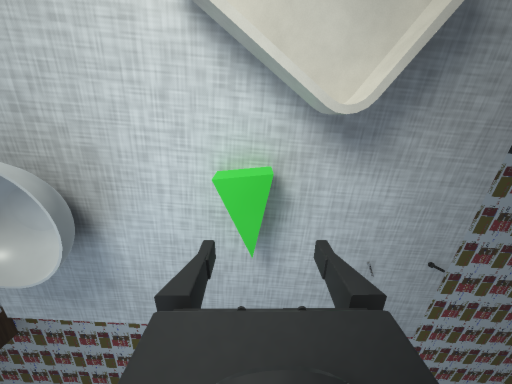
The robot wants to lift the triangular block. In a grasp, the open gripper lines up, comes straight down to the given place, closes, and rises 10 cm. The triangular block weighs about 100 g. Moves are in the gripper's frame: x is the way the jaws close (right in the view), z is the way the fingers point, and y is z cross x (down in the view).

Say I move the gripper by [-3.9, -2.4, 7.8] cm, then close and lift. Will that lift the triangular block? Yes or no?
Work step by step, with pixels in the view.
Open fingertips: [193, 193] and [266, 193]
Their height above the table: 0.3 cm
Way in: clear.
The fingers overlap it by 3.1 cm from their tips.
Width at the pads: 5.4 cm
Once gripped, the pads press on it about 15° from head-on.
Weight: about 100 g
Center of mass: [246, 200], 0.4 cm horizontally from the middle of where it's gripped
The pads can hold that.
Answer: Yes

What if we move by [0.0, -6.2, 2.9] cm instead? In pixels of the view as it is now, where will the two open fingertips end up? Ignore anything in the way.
[216, 173] and [312, 173]

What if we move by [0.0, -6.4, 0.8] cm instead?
[212, 178] and [319, 178]
